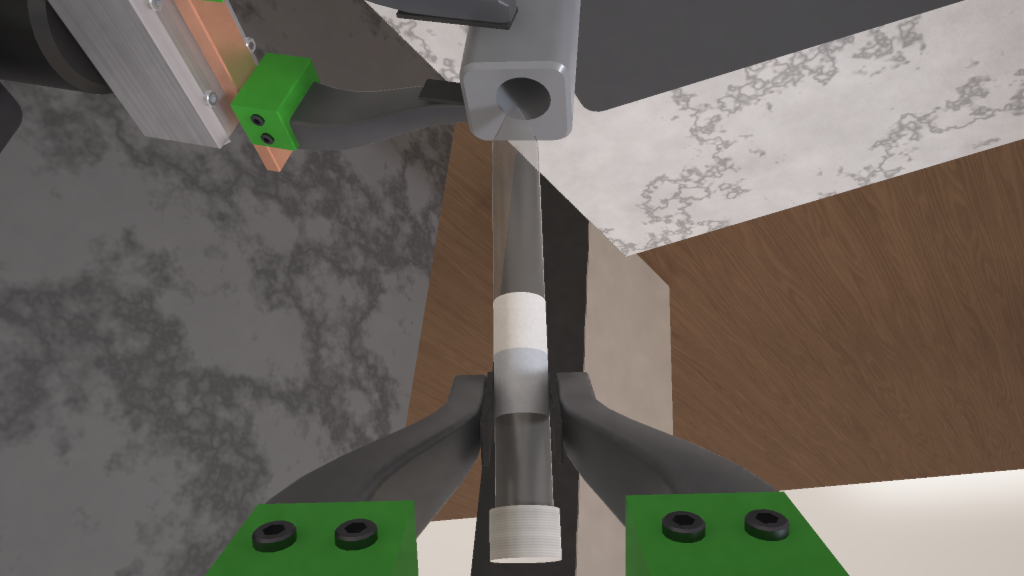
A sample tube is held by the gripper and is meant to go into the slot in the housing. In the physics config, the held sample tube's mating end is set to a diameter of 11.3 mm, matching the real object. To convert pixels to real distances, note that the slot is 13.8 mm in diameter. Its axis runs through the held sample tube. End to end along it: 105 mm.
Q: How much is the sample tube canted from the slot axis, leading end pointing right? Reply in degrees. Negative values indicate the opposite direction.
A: -7
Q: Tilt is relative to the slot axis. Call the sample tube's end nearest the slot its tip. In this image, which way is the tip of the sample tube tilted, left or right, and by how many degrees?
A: Left, 7 degrees
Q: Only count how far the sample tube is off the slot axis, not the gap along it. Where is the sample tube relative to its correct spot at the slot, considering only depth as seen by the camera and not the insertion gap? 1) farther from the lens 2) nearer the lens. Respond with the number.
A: 1
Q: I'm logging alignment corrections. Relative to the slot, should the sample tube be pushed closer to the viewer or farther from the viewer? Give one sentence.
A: It should be pushed closer to the viewer.
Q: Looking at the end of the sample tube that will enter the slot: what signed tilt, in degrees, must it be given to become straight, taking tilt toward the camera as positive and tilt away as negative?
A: -8°
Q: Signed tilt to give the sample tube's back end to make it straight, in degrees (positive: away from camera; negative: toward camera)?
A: -8°
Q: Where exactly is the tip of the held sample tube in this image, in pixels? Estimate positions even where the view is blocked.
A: (514, 110)
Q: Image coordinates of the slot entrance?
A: (522, 99)
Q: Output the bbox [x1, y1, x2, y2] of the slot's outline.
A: [495, 77, 550, 119]
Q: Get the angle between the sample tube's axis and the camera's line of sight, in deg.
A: 52
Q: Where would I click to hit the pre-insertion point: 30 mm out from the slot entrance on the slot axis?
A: (511, 191)
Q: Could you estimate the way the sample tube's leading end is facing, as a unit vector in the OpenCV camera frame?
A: [-0.02, -0.91, 0.42]
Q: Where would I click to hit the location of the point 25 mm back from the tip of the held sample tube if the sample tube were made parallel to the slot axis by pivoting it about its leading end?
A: (504, 186)
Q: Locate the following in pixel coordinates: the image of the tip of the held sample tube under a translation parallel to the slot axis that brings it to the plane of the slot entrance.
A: (515, 103)
